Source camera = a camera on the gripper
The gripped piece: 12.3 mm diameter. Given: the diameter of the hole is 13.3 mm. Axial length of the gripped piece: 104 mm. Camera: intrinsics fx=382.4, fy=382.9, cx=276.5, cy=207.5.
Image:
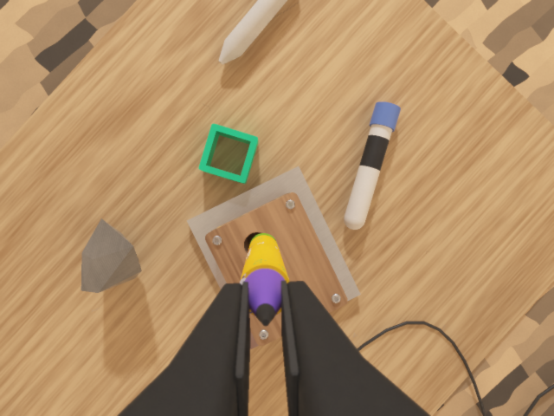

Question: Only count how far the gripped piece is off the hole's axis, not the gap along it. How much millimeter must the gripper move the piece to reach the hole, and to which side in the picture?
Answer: 3.6 mm to the left

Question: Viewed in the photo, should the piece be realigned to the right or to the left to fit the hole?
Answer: Left

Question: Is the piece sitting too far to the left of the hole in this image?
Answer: No

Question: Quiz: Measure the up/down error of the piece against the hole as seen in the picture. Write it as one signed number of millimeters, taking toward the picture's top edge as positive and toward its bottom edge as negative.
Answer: +3.0 mm
